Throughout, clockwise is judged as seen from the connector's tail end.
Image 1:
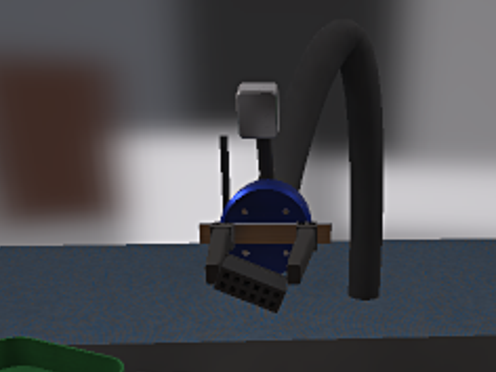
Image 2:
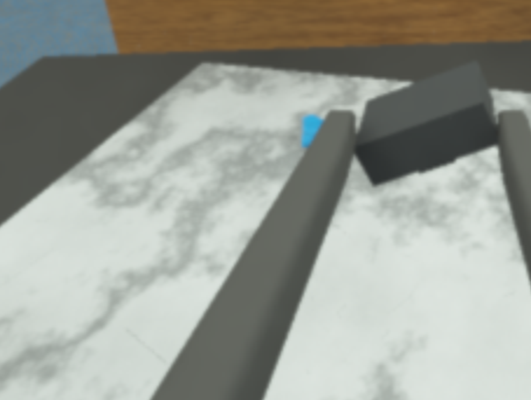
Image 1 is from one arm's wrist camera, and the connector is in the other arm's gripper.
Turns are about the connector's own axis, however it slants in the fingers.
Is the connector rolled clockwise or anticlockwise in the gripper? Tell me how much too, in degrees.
Anticlockwise, 23 degrees
